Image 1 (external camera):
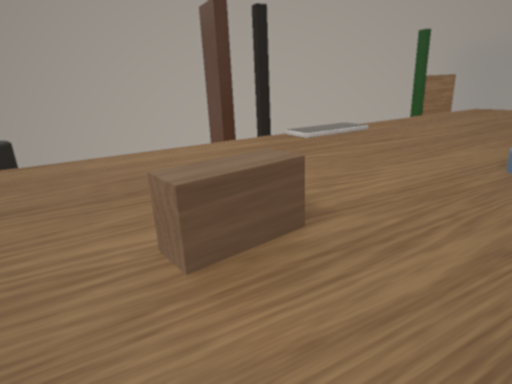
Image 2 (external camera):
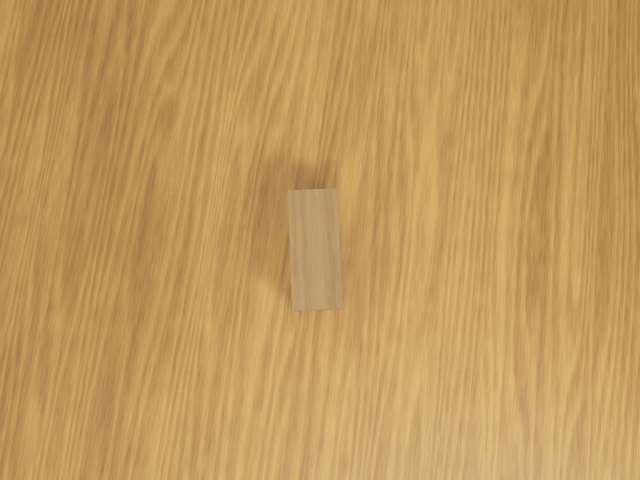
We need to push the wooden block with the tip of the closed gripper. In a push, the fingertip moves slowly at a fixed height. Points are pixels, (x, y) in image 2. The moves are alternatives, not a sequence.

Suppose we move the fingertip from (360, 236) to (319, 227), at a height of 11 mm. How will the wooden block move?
It slides, and turns counterclockwise by about 30° (seen from above).

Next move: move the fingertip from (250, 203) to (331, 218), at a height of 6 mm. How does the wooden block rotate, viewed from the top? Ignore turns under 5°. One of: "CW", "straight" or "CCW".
CW

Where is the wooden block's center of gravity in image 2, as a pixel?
(315, 252)

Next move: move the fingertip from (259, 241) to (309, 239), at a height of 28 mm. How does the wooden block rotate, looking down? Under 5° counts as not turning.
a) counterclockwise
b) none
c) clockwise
c

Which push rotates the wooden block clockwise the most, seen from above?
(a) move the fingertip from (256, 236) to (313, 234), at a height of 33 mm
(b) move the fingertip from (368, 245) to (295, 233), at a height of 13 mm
(a)

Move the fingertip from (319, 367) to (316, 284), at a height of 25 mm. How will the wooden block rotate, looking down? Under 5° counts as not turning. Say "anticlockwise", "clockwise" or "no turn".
no turn

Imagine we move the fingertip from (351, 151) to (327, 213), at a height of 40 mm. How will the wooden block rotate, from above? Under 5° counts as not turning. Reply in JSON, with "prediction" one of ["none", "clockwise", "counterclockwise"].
{"prediction": "none"}

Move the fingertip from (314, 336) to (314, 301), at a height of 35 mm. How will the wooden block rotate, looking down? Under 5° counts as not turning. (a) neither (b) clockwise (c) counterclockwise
a

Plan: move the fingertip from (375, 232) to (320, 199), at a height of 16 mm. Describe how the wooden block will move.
It slides, and turns counterclockwise by about 25° (seen from above).

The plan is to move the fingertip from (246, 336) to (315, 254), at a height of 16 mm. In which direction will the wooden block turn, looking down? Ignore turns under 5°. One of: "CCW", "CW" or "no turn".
CCW
